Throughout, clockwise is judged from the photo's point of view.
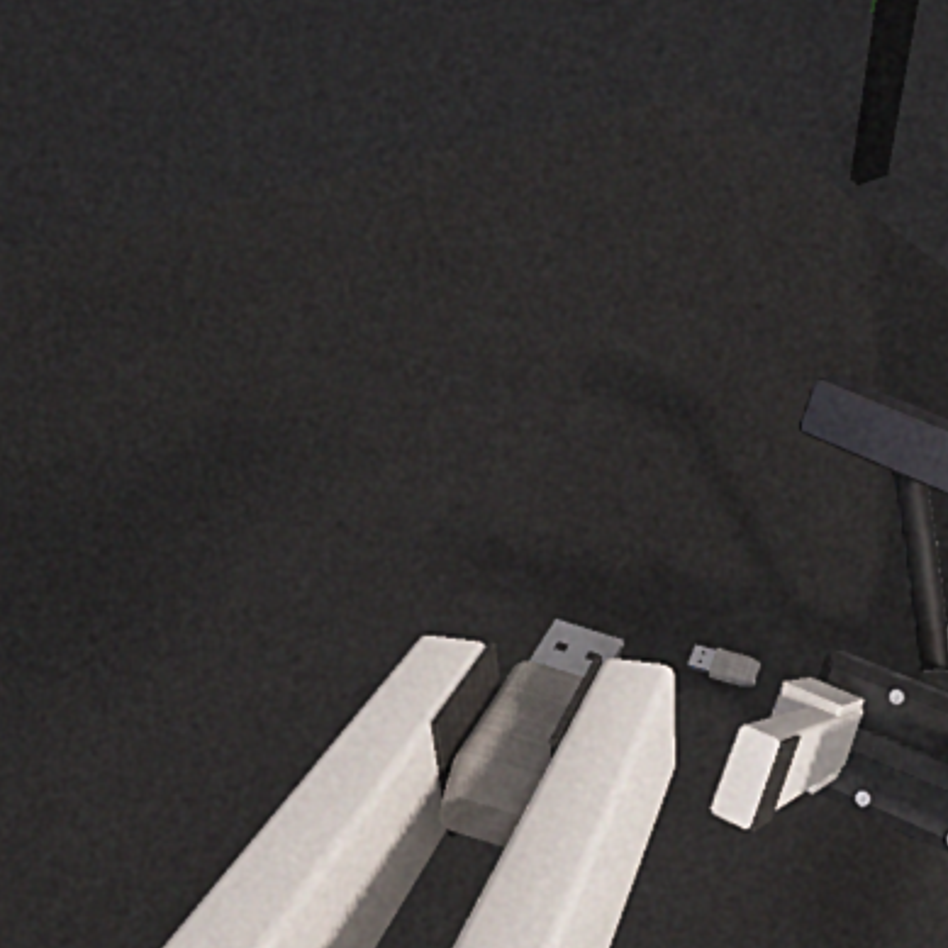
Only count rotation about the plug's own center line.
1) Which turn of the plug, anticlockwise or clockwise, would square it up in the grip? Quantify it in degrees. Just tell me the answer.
13° anticlockwise
